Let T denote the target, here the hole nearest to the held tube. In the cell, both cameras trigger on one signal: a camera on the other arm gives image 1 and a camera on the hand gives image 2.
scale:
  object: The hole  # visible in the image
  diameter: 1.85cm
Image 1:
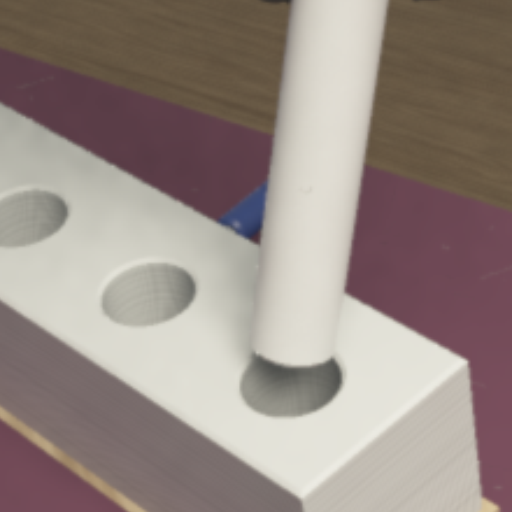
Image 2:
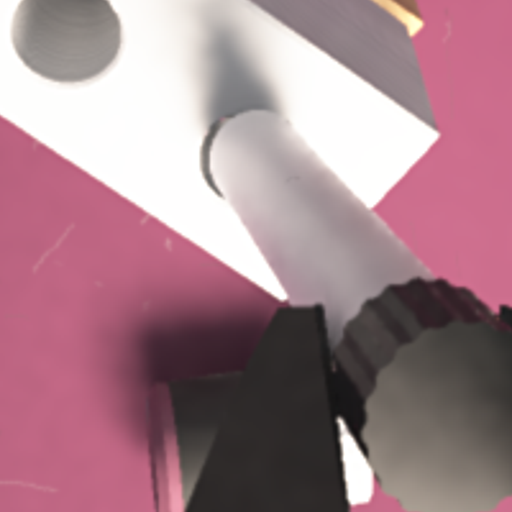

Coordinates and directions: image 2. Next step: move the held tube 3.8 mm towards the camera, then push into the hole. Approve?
No. That move goes the wrong way. Swing the held tube's rear end 13° left and 16° away from the camera, pivoting on its tip. Move the held tube 3.8 mm away from the camera. Then slide it straight in.
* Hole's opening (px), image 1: (290, 377)
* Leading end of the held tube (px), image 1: (291, 348)
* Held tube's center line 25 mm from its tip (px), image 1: (308, 222)
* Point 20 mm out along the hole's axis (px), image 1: (275, 294)
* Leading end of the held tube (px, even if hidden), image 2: (254, 155)
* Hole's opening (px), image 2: (253, 163)
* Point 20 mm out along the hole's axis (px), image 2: (255, 238)
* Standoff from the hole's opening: 3.6 mm
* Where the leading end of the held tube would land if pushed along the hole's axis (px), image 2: (254, 143)
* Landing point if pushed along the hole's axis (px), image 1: (293, 363)
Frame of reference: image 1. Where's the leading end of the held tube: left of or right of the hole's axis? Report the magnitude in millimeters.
1.1 mm right
